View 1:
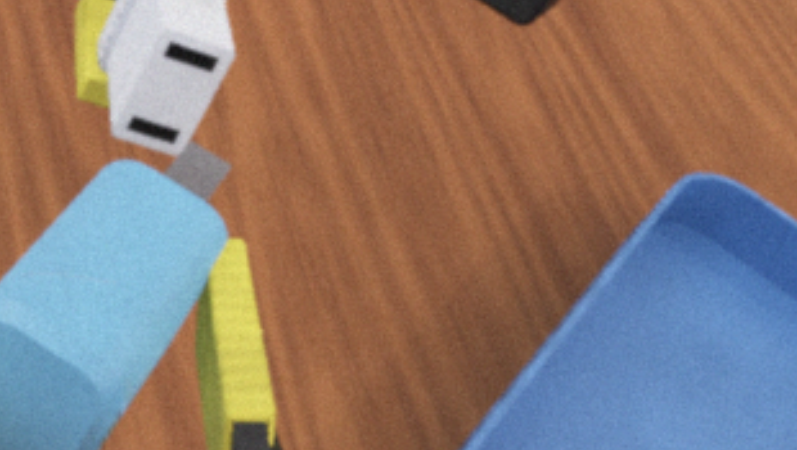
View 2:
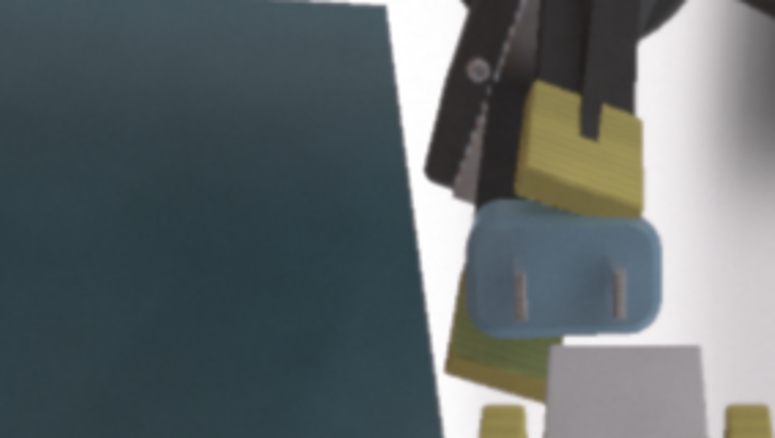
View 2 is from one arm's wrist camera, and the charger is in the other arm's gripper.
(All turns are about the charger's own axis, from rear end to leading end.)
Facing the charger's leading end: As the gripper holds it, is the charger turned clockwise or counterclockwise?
counterclockwise
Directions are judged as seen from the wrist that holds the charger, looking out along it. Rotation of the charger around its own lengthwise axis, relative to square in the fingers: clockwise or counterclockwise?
clockwise
